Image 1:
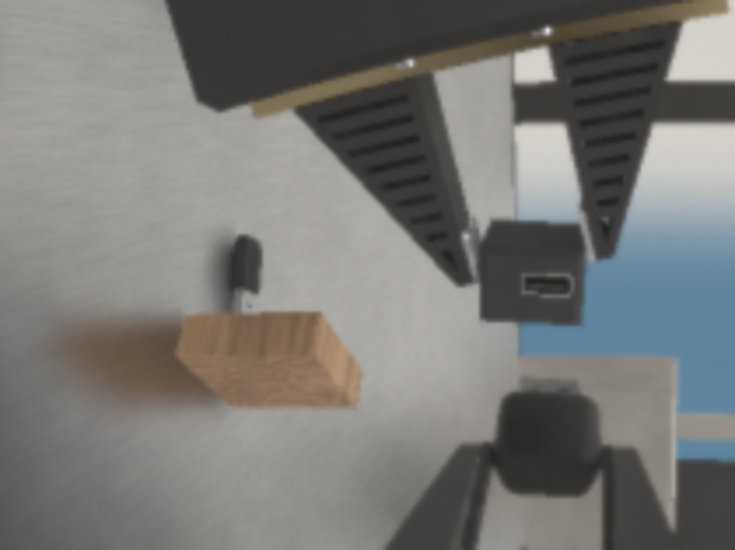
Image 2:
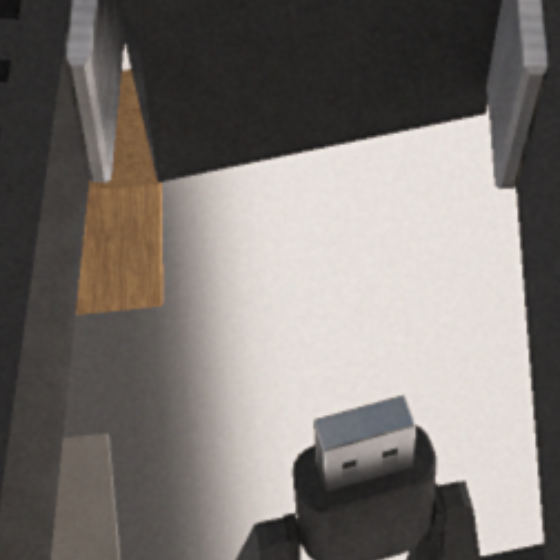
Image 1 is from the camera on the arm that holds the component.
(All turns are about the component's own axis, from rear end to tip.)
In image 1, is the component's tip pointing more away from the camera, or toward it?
Away
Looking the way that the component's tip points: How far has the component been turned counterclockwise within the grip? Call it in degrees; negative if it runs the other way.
-3.8
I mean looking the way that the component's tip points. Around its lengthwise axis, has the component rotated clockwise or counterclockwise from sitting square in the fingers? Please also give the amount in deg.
3.8 degrees clockwise
